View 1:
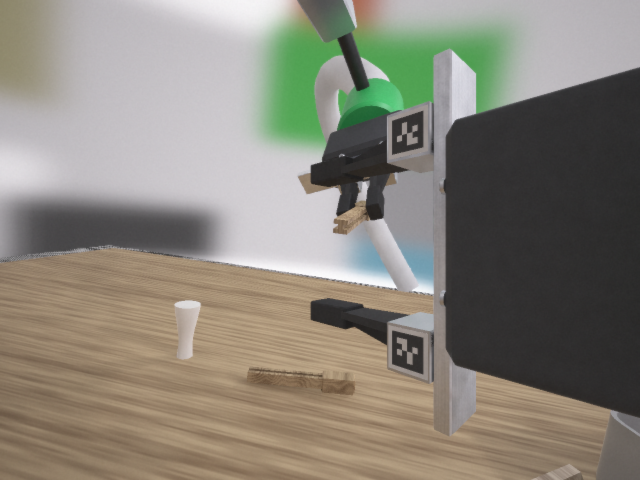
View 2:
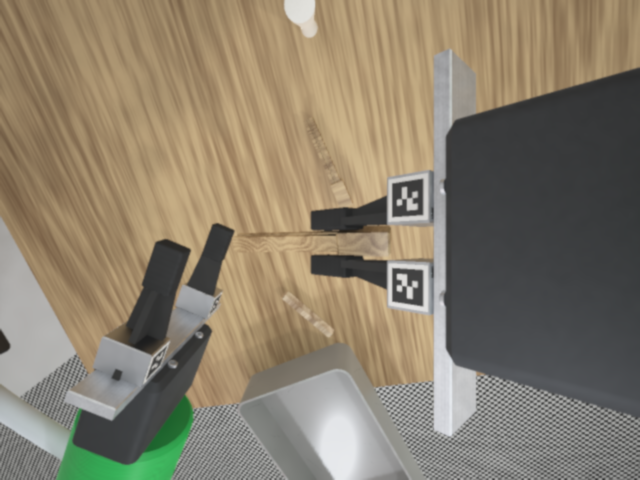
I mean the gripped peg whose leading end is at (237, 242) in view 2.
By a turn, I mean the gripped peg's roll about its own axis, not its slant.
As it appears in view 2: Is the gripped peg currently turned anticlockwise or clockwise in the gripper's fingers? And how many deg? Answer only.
19° anticlockwise
